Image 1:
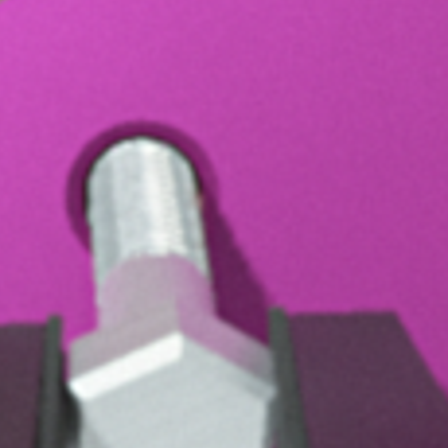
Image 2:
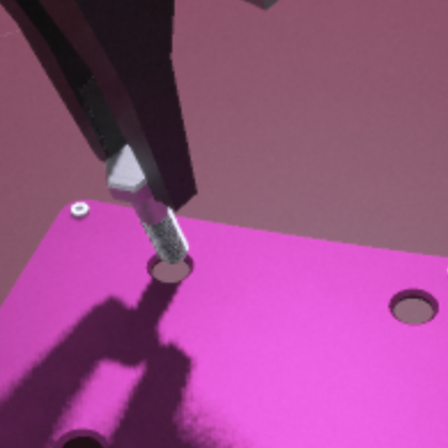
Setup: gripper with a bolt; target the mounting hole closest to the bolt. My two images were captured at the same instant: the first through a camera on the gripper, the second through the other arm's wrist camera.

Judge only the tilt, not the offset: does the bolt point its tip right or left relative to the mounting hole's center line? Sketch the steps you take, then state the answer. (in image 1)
Tip at [141, 187]
30 mm back along its center line: [165, 390]
If it were straight, that would be at [147, 266]
The difference has a component of 17.8 px right
At about 16.03 px/mm, that's 17.8 / 16.03 = 1.1 mm
Its tail end leans asin(1.1 / 30) = 2° that way, so its tip points left
Answer: Left

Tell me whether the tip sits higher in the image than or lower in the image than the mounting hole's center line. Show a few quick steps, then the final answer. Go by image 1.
Tip at [141, 187], mounting hole at [142, 198]
Gap along the axis ≈ 4.1 mm
Pushed straight in, it lands at [141, 178]
Its miss has a component of 19.3 px up in the image
Scale that way ≈ 12.83 px/mm
Offset = 19.3 / 12.83 = 1.5 mm
Answer: Higher

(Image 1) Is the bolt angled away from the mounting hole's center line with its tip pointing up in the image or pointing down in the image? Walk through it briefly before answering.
Tip at [141, 187]
30 mm back along its center line: [165, 390]
If it were straight, that would be at [147, 266]
The difference has a component of 128.7 px down in the image
At about 15.63 px/mm, that's 128.7 / 15.63 = 8.2 mm
Its tail end leans asin(8.2 / 30) = 16° that way, so its tip points up in the image
Answer: Up
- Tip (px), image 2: [173, 251]
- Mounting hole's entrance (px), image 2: [170, 266]
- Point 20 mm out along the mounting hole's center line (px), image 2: [163, 207]
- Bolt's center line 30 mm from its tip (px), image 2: [139, 182]
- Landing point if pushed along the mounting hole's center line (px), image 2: [174, 262]

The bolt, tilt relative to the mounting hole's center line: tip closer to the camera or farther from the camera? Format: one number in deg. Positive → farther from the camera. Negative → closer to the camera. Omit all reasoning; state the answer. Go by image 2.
11

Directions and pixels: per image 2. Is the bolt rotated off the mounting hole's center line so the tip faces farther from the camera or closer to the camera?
Farther
